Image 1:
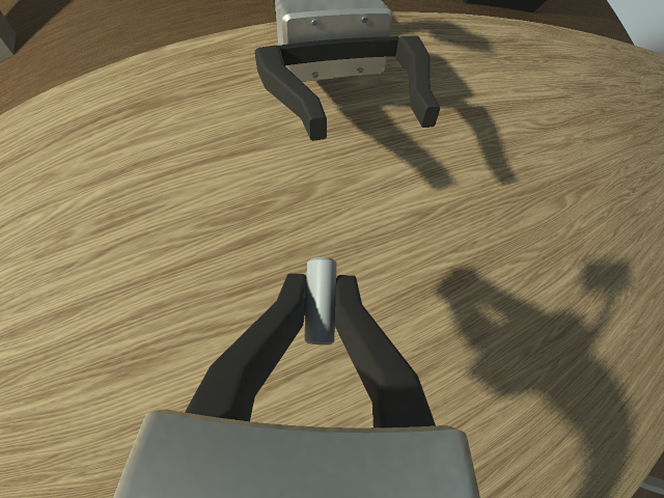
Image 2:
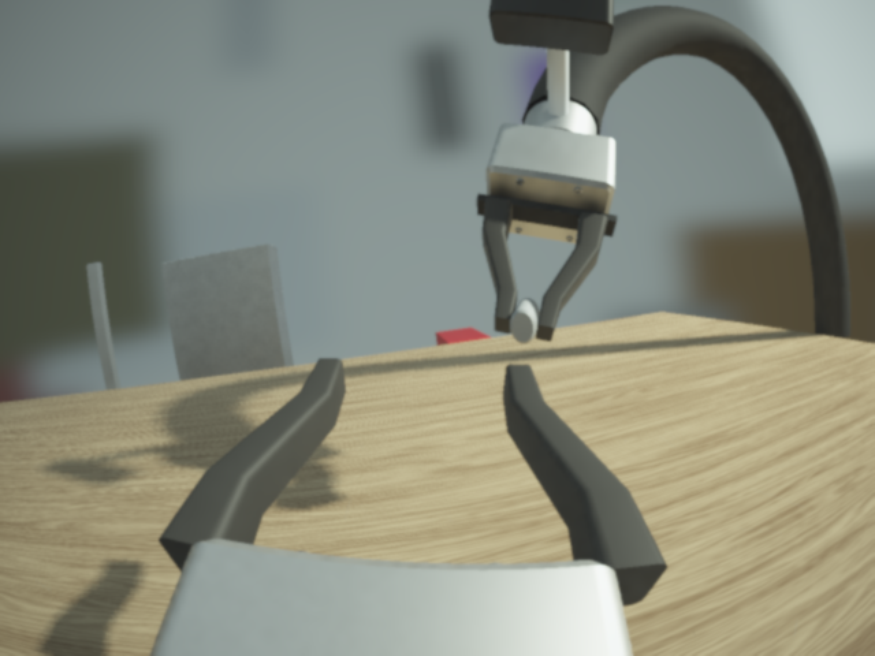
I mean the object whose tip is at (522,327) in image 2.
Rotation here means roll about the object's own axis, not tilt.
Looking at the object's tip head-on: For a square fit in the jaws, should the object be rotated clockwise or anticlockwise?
Clockwise
